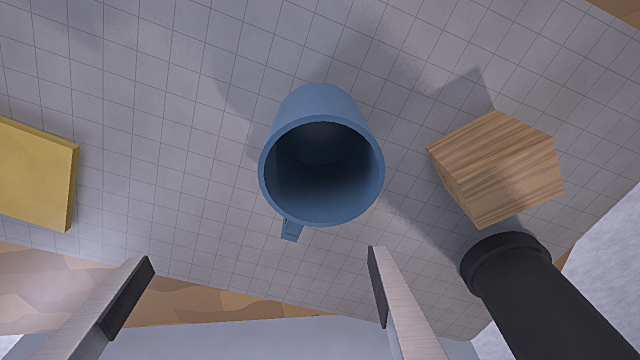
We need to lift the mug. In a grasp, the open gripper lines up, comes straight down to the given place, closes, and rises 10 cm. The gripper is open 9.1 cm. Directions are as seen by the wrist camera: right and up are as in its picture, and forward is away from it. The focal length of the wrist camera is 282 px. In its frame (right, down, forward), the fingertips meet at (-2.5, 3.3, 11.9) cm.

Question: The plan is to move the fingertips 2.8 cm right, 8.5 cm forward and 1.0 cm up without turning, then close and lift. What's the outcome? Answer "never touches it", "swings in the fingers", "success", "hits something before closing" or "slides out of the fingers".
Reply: success

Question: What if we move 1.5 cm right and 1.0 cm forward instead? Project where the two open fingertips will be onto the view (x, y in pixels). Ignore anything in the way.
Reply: (197, 257) and (396, 248)

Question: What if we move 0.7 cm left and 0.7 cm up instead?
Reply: (135, 246) and (351, 237)

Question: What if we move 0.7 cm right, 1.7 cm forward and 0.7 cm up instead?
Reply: (187, 239) and (376, 231)

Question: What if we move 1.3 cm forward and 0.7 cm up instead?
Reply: (169, 239) and (363, 231)
